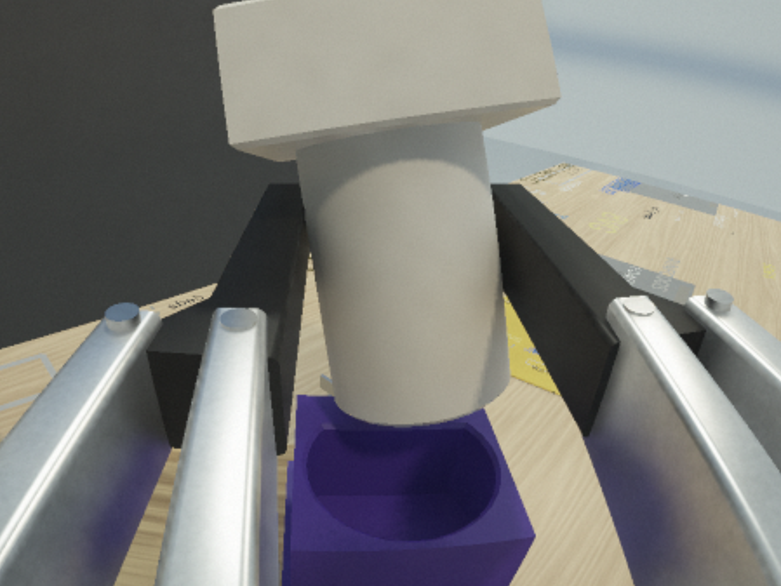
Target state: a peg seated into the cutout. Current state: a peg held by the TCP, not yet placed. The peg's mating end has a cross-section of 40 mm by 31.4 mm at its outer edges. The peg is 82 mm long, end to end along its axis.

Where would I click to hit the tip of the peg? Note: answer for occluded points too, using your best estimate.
[422, 387]
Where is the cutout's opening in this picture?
[403, 462]
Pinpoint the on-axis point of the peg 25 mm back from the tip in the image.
[409, 282]
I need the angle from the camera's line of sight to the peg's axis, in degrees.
66
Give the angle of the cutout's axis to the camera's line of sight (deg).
44
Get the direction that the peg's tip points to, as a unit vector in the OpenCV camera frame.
[0.15, 0.99, 0.01]
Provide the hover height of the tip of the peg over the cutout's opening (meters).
0.0088
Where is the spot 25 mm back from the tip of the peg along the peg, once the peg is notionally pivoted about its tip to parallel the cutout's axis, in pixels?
[439, 291]
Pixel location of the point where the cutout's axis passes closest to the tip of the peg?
[408, 433]
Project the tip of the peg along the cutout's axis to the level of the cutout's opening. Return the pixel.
[417, 416]
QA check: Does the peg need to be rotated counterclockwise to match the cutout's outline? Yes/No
Yes
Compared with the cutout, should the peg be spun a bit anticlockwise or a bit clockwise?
anticlockwise
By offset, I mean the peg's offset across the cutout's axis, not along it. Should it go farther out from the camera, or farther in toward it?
Farther in toward the camera, 16.2 mm.
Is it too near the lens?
No
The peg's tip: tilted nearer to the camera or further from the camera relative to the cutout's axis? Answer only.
Nearer
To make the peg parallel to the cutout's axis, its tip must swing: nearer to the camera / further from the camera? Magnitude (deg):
13° further
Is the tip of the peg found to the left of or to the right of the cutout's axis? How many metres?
0.0010 m right
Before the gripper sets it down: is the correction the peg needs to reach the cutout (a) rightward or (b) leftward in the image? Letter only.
b
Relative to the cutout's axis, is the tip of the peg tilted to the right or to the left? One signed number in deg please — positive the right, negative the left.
16
